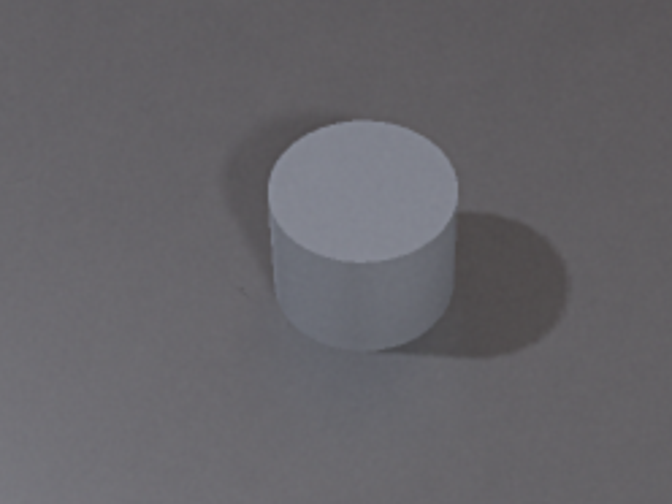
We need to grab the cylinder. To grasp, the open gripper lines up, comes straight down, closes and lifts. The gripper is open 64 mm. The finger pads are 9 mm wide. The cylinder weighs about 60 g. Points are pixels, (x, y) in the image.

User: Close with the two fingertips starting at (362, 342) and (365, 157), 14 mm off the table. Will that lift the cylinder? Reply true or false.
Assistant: true
